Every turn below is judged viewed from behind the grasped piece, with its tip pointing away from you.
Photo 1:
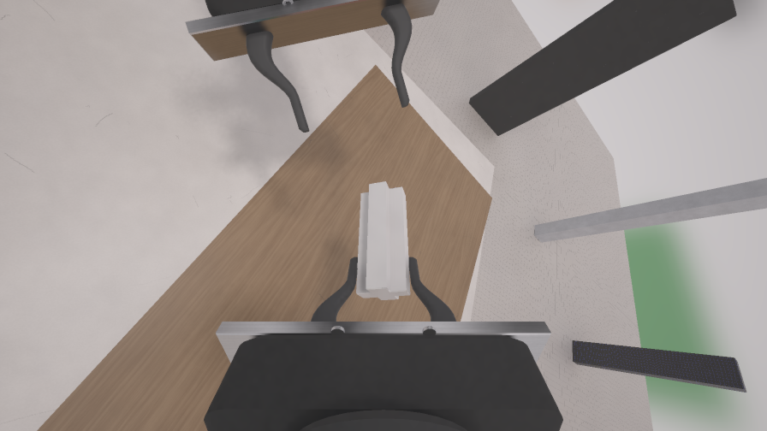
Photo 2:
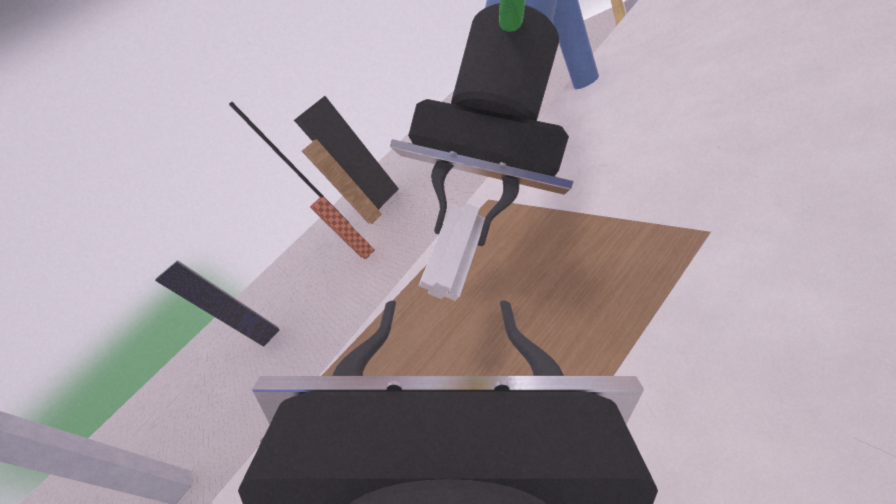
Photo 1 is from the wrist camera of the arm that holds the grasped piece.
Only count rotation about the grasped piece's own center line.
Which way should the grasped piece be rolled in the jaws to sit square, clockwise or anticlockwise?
clockwise
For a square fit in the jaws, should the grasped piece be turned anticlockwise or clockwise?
clockwise
